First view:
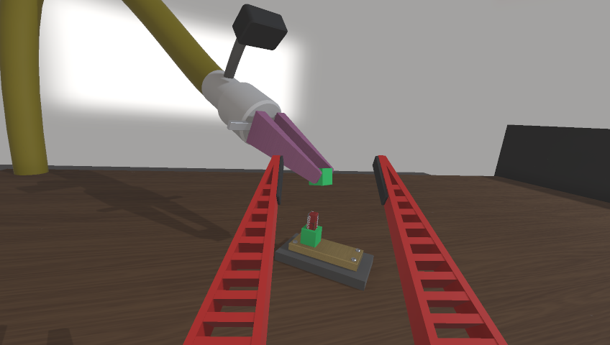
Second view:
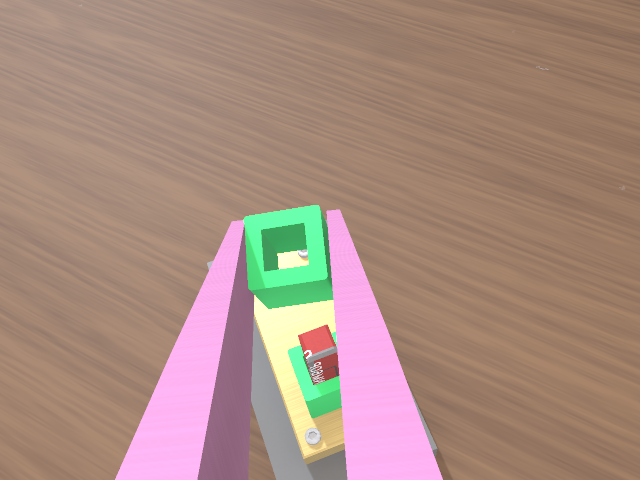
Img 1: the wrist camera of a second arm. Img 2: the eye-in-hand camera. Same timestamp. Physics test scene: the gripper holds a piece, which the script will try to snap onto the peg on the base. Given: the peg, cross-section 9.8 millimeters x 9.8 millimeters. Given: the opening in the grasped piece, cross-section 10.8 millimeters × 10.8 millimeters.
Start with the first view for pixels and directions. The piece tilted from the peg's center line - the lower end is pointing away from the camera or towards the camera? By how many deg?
towards, 11°
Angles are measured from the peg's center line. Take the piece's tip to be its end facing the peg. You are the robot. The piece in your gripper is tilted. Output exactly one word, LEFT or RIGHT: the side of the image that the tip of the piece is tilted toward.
RIGHT
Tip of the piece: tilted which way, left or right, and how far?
6° to the right
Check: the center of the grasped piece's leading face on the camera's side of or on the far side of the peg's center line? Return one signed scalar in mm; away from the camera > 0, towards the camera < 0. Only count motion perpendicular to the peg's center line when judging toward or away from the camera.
-2.5
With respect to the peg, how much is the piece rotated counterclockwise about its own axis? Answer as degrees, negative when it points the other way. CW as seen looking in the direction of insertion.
-16
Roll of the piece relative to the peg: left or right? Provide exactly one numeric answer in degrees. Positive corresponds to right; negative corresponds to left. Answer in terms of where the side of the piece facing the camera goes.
-16
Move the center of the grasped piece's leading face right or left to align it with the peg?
left
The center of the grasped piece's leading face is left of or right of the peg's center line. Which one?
right
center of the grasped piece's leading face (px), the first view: (320, 184)
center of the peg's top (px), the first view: (313, 212)
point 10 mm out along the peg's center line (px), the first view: (314, 204)
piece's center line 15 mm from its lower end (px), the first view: (320, 171)
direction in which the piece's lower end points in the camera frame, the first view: [0.01, 1.00, 0.03]
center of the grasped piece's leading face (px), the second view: (299, 269)
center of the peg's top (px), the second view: (317, 341)
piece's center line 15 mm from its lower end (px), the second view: (287, 251)
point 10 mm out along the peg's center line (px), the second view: (314, 328)
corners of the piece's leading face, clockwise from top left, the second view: (261, 241), (330, 230), (338, 299), (266, 309)
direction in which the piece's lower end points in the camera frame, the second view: [0.16, 0.34, 0.93]
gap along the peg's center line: 35.0 mm
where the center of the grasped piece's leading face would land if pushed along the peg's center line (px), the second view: (313, 325)
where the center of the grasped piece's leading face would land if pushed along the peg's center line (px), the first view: (317, 214)
